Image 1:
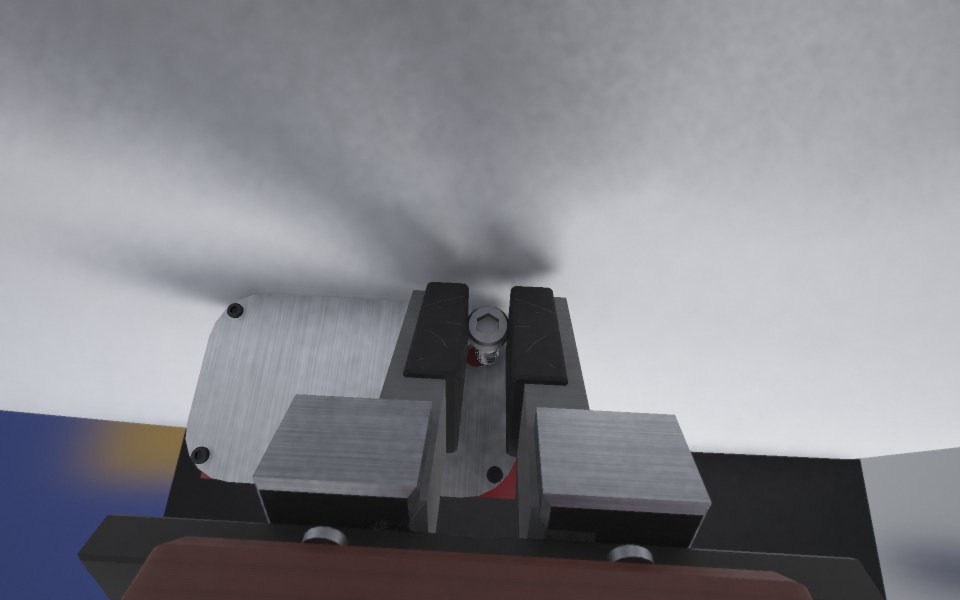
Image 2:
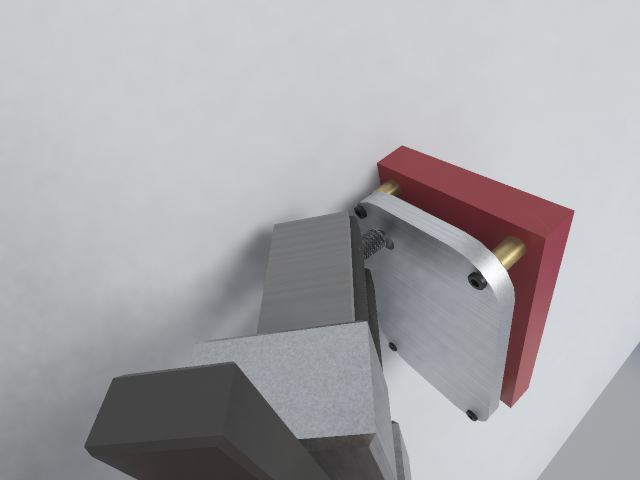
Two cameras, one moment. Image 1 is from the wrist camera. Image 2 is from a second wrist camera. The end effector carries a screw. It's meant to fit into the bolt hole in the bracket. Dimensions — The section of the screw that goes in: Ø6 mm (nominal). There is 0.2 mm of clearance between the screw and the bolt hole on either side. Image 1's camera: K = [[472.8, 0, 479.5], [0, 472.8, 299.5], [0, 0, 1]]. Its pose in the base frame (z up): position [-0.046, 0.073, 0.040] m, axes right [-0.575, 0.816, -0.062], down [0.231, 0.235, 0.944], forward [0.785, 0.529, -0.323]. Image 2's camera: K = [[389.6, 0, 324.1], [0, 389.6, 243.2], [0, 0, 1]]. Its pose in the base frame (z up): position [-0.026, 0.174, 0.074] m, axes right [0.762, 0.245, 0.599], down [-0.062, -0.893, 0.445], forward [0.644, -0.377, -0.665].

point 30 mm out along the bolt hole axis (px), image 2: (297, 309)
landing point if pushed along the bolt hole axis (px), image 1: (486, 355)
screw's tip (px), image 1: (487, 354)
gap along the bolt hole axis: 1.8 mm
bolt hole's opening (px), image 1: (476, 354)
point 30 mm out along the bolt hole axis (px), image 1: (474, 321)
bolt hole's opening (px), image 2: (385, 240)
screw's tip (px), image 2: (379, 236)
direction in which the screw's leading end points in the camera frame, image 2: [0.80, -0.54, 0.26]
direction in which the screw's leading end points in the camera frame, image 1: [0.01, 0.39, 0.92]
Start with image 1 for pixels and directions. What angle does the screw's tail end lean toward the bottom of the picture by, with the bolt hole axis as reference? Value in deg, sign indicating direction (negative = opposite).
-4
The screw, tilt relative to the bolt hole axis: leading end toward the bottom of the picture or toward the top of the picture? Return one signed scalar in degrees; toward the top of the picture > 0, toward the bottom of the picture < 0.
-4
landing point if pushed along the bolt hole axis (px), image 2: (384, 232)
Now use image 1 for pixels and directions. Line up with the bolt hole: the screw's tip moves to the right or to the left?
left
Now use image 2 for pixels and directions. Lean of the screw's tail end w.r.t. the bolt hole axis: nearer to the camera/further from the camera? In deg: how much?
3° further
